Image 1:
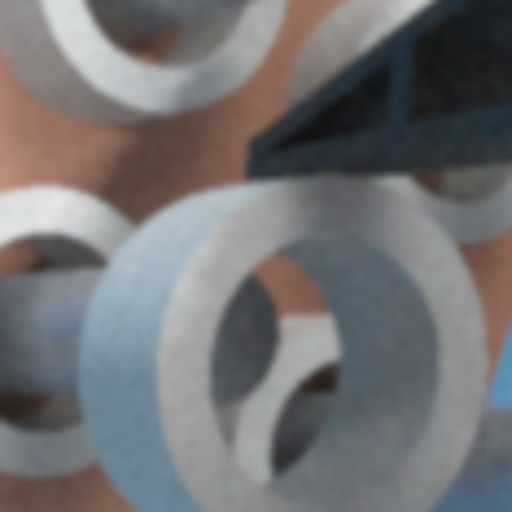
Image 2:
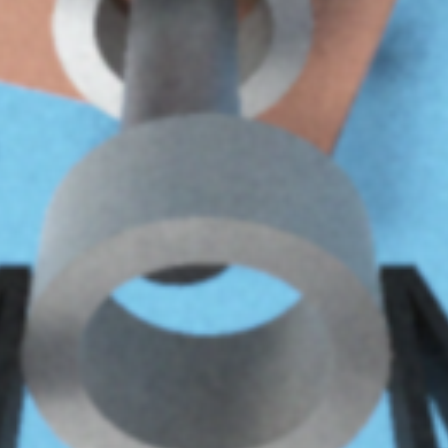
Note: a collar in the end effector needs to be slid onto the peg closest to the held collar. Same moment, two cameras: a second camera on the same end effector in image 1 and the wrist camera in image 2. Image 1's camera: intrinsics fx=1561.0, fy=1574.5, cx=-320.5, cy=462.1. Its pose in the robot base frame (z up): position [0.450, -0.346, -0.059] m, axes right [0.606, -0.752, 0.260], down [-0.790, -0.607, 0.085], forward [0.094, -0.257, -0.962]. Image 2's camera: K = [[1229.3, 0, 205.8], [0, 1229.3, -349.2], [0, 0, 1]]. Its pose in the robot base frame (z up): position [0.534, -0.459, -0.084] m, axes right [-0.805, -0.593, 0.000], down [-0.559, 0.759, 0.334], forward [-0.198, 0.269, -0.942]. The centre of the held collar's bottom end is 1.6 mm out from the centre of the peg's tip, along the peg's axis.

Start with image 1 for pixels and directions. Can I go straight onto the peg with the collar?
Yes. It's lined up and straight, so guide it straight on.
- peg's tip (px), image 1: [216, 335]
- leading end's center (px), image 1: [234, 367]
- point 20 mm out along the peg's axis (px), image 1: [414, 337]
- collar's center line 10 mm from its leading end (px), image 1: [326, 370]
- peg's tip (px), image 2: [177, 234]
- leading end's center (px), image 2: [206, 246]
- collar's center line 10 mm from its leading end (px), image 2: [206, 362]
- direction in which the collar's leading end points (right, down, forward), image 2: [0.01, -0.33, 0.94]
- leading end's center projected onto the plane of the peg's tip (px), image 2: [206, 229]
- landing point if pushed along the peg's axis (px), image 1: [220, 366]

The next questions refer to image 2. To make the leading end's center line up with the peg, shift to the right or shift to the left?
left

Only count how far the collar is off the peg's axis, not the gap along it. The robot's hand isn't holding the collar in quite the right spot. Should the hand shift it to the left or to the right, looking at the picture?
It should shift it to the left.
